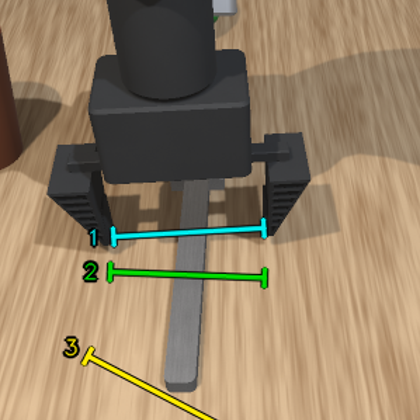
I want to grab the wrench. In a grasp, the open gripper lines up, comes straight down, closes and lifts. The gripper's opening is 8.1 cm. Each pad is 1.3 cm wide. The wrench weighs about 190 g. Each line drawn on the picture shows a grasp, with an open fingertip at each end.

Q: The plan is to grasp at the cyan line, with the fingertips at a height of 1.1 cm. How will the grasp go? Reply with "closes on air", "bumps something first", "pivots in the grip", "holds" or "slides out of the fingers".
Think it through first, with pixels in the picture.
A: Open fingertips: [113, 236] and [263, 228]
Way in: clear.
Between the pads: nothing. They close 0.3 cm short of it.
Answer: closes on air
